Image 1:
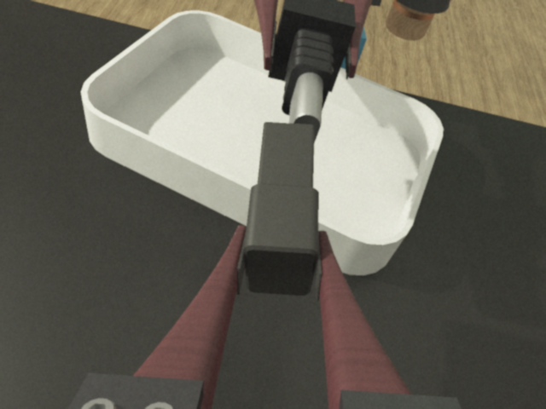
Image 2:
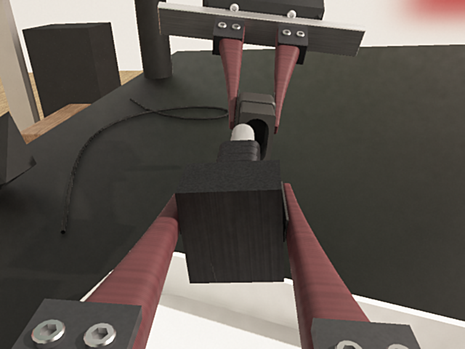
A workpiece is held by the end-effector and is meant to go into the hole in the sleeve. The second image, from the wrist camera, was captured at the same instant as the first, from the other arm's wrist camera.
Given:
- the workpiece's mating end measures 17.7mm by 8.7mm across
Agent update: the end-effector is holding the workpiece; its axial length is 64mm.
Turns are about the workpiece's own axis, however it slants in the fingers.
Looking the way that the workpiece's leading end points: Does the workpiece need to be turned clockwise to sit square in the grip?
yes
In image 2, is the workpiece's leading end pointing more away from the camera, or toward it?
away
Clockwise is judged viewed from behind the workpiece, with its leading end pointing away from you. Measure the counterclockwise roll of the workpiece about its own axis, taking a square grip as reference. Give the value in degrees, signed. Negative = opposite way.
8
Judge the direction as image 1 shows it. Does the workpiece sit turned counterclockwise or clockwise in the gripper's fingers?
clockwise
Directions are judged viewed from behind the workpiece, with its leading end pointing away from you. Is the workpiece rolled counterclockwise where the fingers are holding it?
yes
